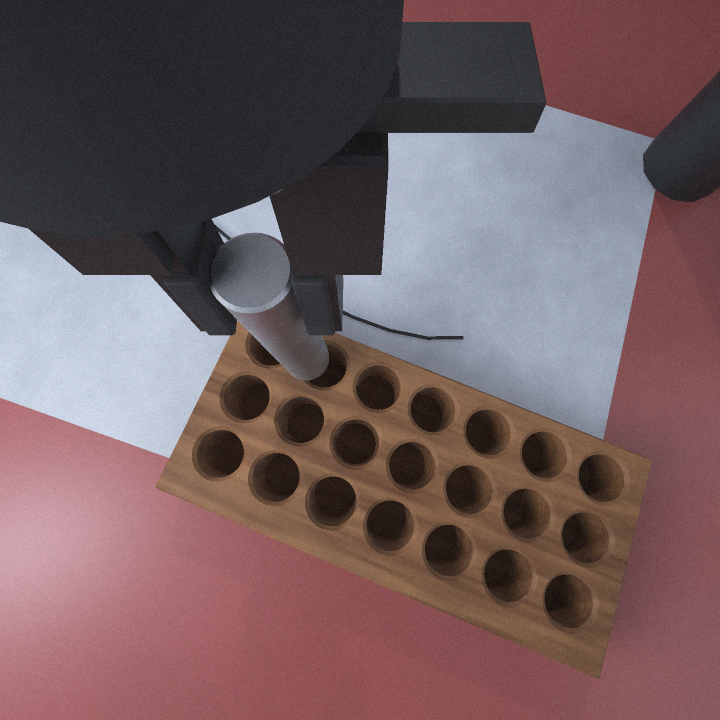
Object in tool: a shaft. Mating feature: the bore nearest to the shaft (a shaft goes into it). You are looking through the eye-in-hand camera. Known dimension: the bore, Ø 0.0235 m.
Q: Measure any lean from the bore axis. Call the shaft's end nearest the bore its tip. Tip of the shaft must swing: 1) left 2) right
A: 1
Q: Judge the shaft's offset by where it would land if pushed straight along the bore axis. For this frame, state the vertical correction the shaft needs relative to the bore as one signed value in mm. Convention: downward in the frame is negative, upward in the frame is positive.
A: -1.9 mm
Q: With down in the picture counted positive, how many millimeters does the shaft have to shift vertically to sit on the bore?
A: 1.9 mm
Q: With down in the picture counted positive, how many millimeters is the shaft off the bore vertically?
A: -1.9 mm
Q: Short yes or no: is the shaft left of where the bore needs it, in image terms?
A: Yes
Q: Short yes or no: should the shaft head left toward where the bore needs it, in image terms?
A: No
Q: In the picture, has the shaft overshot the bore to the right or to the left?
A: It has overshot to the left.
